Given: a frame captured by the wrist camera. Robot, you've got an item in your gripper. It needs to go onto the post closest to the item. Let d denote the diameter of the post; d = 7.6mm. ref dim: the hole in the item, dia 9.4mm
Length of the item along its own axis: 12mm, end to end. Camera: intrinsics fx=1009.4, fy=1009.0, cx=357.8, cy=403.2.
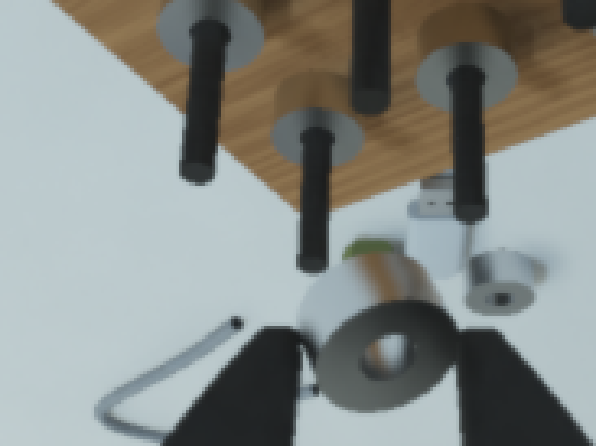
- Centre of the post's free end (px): [370, 102]
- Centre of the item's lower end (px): [366, 310]
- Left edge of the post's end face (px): [349, 102]
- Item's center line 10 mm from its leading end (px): [384, 350]
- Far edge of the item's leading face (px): [372, 360]
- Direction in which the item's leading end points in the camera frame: [-0.28, -0.69, 0.66]
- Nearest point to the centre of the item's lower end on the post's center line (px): [367, 324]
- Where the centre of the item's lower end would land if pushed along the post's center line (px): [369, 83]
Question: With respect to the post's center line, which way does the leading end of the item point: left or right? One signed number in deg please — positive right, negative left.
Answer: -17
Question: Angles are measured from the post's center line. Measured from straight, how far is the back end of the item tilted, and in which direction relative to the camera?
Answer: 20°, toward the camera
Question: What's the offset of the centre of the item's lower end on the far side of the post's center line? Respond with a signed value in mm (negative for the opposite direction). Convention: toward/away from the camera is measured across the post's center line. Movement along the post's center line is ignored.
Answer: -5
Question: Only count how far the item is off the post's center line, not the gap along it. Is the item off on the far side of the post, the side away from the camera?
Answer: No
